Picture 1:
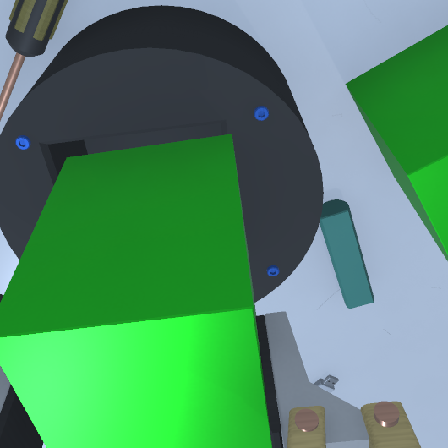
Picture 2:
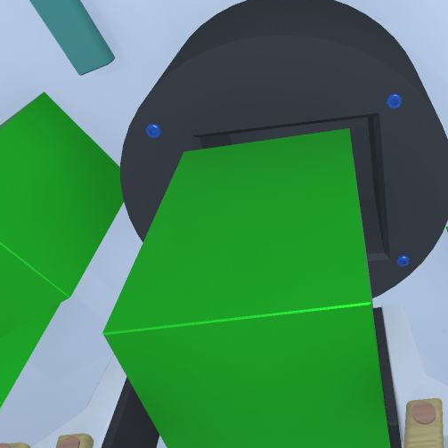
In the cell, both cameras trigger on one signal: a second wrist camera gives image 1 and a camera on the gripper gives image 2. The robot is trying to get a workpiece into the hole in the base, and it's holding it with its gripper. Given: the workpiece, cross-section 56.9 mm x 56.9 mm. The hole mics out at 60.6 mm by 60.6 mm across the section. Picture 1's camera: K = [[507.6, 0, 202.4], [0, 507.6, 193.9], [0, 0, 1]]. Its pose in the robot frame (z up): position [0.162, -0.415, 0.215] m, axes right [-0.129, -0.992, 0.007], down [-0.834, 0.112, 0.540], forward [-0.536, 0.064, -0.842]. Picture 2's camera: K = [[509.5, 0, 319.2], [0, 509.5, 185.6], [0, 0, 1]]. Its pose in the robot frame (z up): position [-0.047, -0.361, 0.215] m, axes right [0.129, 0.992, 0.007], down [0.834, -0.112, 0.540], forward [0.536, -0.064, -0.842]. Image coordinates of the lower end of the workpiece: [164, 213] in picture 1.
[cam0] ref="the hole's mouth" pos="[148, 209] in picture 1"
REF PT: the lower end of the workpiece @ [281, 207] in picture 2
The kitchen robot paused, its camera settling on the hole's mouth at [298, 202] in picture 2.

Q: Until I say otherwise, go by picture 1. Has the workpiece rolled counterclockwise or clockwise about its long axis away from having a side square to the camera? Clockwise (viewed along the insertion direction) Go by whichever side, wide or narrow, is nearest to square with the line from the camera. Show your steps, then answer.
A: Across its leading end, its midline runs from [89, 223] to [241, 203]
Square to the camera, that would run from [86, 206] to [240, 220]
So it's rolled about 16° counterclockwise
So: counterclockwise
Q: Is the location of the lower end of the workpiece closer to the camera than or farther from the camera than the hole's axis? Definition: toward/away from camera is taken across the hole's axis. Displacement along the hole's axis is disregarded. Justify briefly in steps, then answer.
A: Picture 1: leading end at [164, 213], hole at [148, 209]
Picture 2: leading end at [281, 207], hole at [298, 202]
Let g be the gap along the axis, d the offset away from picture 1's camera, and s the offset to the right in picture 1
s ≈ 5.9 mm
In picture 1 it looks 0.8 mm out along the axis: 0.57 g + 0.82 d - 0.02 s = 0.8
In picture 2 it looks 2.3 mm out along the axis: 0.57 g - 0.82 d - 0.07 s = 2.3
Solving: g = 3.2 mm, d = -1.1 mm
So: closer
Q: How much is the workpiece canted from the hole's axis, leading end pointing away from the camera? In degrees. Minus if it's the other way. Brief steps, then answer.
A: If it were straight, the workpiece would be seen about 35° from end-on
It's seen about 35° from end-on
Its rear end leans 35 - 35 = 0°
So: 0
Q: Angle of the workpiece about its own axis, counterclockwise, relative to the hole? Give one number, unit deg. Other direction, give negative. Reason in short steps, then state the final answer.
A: Across its leading end, its midline runs from [89, 223] to [241, 203]
Matched to the hole, that would run from [89, 222] to [241, 205]
So it's rolled about 1° counterclockwise
So: 1
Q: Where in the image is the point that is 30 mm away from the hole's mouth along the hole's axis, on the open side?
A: [141, 261]
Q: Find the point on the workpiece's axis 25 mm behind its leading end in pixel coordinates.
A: [160, 257]
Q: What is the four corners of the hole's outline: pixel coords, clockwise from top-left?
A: [46, 146], [220, 125], [237, 262], [89, 277]
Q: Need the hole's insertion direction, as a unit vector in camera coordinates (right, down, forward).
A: [-0.01, -0.54, 0.84]
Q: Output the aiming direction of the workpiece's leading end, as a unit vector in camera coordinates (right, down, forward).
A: [-0.01, -0.54, 0.84]
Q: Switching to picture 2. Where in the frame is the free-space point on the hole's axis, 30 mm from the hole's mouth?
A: [295, 254]
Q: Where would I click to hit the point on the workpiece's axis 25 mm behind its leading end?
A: [277, 251]
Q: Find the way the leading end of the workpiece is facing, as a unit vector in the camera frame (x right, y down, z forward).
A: [-0.01, -0.54, 0.84]
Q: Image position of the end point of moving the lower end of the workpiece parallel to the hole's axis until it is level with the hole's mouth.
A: [282, 202]
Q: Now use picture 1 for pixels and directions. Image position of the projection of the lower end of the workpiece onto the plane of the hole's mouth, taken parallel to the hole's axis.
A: [165, 208]
